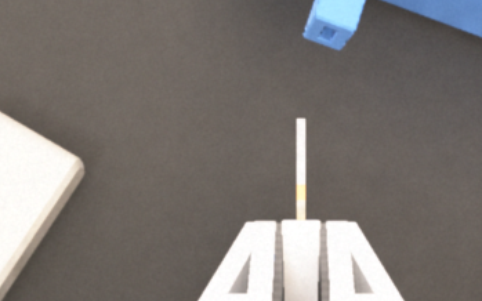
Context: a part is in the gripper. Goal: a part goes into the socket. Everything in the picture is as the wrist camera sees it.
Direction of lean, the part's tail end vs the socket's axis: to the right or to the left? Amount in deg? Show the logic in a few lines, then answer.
Leading end at (301, 120)
20 mm back along its center line: (301, 261)
If it were straight, that would be at (257, 253)
The difference has a component of 44.1 px to the right
At about 7.12 px/mm, that's 44.1 / 7.12 = 6.2 mm
Its tail end leans asin(6.2 / 20) = 18° that way, so its leading end points to the left
=> Right, 18°
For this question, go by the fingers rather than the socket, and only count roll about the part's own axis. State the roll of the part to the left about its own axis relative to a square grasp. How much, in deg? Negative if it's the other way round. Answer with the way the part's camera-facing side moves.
0
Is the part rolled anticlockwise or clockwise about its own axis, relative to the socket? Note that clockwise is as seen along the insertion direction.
Anticlockwise
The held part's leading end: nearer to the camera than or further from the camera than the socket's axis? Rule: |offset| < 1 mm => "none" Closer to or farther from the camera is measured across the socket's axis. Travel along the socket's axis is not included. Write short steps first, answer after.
Leading end at (301, 120), socket at (327, 34)
Gap along the axis ≈ 15.1 mm
Pushed straight in, it lands at (330, 30)
Its miss has a component of 4.6 px nearer to the camera
Scale that way ≈ 2.33 px/mm
Offset = 4.6 / 2.33 = 2.0 mm
=> Nearer
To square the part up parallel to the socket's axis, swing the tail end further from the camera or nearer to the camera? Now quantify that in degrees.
Nearer, 7°
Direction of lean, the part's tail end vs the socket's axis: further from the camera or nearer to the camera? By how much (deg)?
Further, 7°
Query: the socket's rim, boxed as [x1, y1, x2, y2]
[318, 26, 337, 42]
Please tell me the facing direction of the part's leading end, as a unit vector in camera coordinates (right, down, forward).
[0.00, -0.97, 0.23]
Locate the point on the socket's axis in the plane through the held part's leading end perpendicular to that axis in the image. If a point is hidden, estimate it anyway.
(298, 123)
